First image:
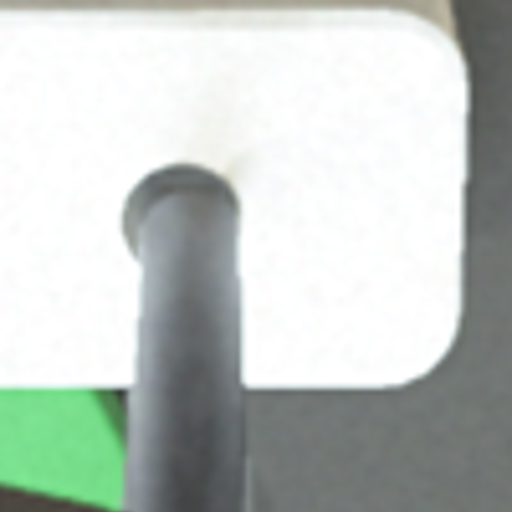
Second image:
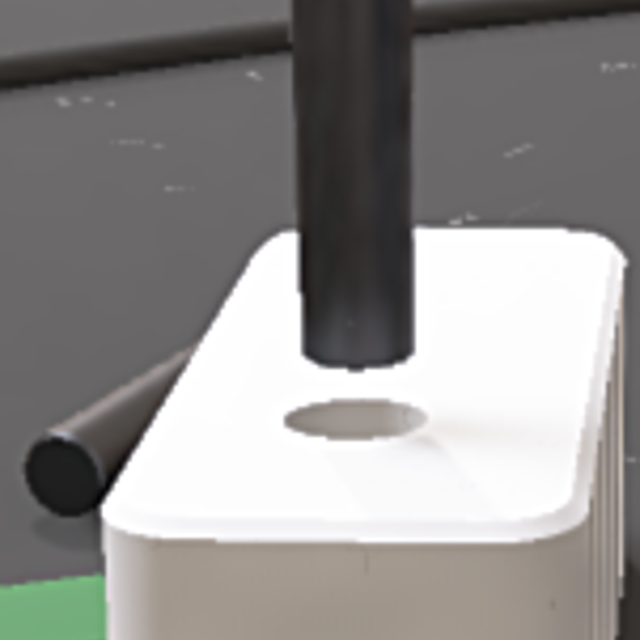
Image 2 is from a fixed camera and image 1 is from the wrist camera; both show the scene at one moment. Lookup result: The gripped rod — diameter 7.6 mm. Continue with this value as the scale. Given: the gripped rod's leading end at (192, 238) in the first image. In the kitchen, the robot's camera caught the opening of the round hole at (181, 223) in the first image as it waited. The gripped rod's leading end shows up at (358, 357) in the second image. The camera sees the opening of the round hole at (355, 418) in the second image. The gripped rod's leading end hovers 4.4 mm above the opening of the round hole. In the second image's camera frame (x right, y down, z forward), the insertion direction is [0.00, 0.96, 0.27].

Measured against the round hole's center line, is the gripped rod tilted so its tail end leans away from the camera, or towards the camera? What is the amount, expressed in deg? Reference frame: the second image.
0 deg

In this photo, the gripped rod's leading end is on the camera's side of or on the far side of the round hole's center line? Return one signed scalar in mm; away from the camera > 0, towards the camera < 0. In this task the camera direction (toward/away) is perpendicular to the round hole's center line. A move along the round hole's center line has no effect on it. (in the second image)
-0.9

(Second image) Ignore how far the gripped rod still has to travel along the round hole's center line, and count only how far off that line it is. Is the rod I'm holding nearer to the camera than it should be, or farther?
It's nearer than it should be.
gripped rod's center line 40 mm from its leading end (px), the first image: (185, 465)
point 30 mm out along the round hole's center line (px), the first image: (175, 380)
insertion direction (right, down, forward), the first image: [0.01, -0.46, 0.89]
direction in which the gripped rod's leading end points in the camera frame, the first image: [0.01, -0.46, 0.89]
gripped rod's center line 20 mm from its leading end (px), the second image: (352, 48)
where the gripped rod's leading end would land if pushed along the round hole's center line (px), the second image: (360, 422)
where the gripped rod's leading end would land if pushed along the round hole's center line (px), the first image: (192, 217)

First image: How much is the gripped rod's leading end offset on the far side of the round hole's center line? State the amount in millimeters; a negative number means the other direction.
-0.5

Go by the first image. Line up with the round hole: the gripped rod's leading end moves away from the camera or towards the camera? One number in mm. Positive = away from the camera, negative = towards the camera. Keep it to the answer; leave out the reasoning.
+0.5
